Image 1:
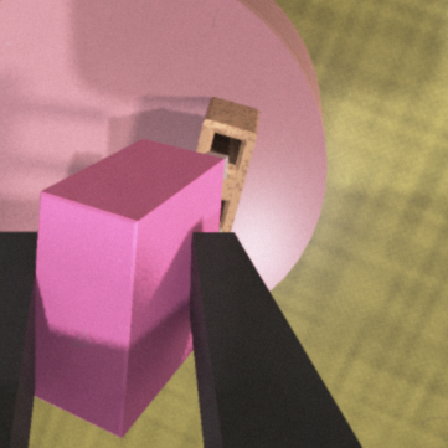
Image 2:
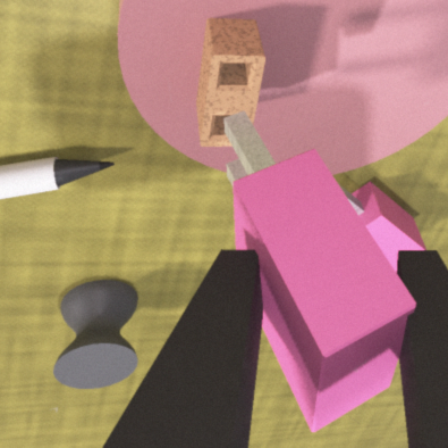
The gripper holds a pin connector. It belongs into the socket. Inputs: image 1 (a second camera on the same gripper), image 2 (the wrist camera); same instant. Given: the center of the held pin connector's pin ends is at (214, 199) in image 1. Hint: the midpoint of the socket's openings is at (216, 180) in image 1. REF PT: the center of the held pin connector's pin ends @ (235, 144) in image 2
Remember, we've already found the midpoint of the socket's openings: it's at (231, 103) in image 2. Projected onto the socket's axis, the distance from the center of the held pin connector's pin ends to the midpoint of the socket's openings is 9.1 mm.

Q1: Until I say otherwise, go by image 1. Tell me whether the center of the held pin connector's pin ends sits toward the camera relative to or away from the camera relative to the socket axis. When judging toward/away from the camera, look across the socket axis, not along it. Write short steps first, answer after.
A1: Image 1: tip at (214, 199), socket at (216, 180)
Image 2: tip at (235, 144), socket at (231, 103)
Let g be the gap along the axis, d the offset away from image 1's camera, and s the offset to the right in image 1
s ≈ 0.3 mm
In image 1 it looks 3.0 mm out along the axis: 0.46 g + 0.89 d = 3.0
In image 2 it looks 7.0 mm out along the axis: 0.66 g - 0.73 d - 0.15 s = 7.0
Solving: g = 9.2 mm, d = -1.4 mm
Final answer: Toward

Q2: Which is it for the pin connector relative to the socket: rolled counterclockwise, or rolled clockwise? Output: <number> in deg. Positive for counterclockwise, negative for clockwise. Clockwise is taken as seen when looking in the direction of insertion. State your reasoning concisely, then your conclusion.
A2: Across its tip, its midline runs from (204, 197) to (224, 202)
Matched to the socket, that would run from (204, 195) to (224, 204)
So it's rolled about 10° counterclockwise
Final answer: 10

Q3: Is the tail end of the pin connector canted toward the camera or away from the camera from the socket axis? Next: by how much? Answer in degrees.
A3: Toward, 5°

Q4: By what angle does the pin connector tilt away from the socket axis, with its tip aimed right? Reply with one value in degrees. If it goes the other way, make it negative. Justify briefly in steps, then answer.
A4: Tip at (214, 199)
30 mm back along its center line: (126, 273)
If it were straight, that would be at (189, 317)
The difference has a component of 71.8 px left
At about 8.07 px/mm, that's 71.8 / 8.07 = 8.9 mm
Its tail end leans asin(8.9 / 30) = 17° that way, so its tip points right
Final answer: 17
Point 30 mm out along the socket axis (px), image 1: (194, 281)
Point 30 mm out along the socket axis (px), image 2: (254, 241)
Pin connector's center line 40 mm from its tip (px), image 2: (356, 365)
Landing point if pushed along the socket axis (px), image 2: (229, 108)
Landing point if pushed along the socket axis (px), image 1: (219, 174)

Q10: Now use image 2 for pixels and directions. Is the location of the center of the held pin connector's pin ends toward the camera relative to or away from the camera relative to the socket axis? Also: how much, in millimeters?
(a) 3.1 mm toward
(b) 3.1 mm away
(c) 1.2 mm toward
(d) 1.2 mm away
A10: d

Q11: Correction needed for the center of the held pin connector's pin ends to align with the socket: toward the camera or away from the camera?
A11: Toward
